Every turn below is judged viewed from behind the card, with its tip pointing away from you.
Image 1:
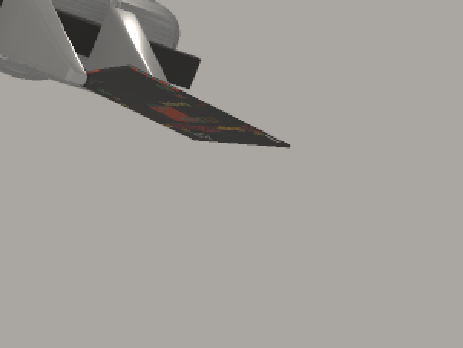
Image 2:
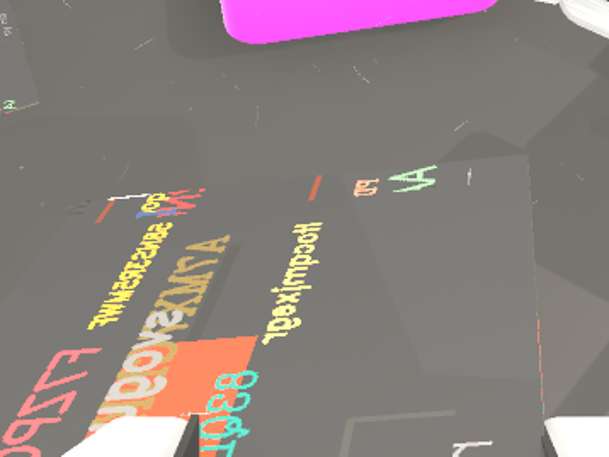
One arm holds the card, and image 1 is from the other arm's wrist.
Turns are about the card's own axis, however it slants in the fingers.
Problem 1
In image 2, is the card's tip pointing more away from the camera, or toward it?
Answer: Away
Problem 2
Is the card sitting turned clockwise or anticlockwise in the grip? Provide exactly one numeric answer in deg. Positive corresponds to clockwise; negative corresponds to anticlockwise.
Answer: -9
